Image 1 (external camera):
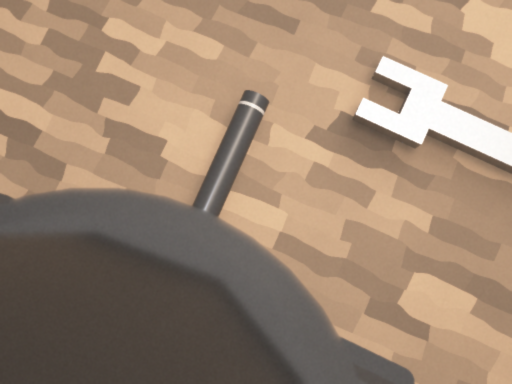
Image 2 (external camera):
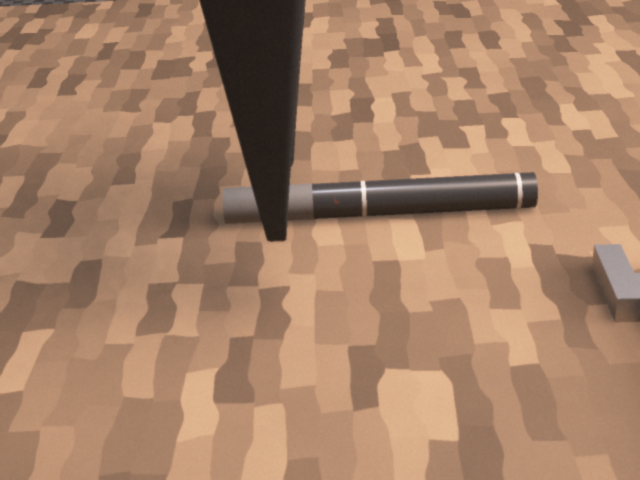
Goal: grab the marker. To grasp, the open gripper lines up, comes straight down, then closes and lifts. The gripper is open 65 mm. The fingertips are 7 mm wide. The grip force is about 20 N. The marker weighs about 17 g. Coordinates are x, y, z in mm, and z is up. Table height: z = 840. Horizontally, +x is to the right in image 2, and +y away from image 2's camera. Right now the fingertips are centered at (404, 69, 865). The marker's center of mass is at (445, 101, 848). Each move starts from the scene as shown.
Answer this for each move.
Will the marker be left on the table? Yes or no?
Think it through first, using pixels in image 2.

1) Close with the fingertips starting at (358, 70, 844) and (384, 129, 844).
Open fingertips: (178, 247) and (248, 184)
Their height above the table: 4 mm
Way in: clear.
The fingers overlap it by 12 mm from their tips.
They only catch its edge, so the first finger pushes it aside.
Answer: Yes

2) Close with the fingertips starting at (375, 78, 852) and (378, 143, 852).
Open fingertips: (218, 219) and (237, 157)
Their height above the table: 12 mm
Way in: clear.
The fingers overlap it by 4 mm from their tips.
They meet a corner or a slope.
That's too steep for friction to hold.
Answer: Yes

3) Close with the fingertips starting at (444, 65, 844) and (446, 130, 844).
Open fingertips: (380, 244) and (376, 177)
Their height above the table: 4 mm
Way in: clear.
The fingers overlap it by 12 mm from their tips.
Width at the pads: 15 mm
Once gripped, the pads press on it head-on.
Weight: about 17 g
Center of mass: (378, 197), 0 mm horizontally from the middle of where it's gripped
The pads can hold that.
Answer: No

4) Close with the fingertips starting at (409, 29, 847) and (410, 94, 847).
Open fingertips: (294, 286) and (299, 210)
Their height above the table: 7 mm
Way in: a finger hits the marker at (293, 191).
Answer: Yes

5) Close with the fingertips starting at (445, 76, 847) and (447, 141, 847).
Open fingertips: (381, 226) and (377, 163)
Their height above the table: 7 mm
Way in: clear.
The fingers overlap it by 10 mm from their tips.
Width at the pads: 15 mm
Once gripped, the pads press on it head-on.
Weight: about 17 g
Center of mass: (378, 197), 1 mm horizontally from the middle of where it's gripped
The pads can hold that.
Answer: No
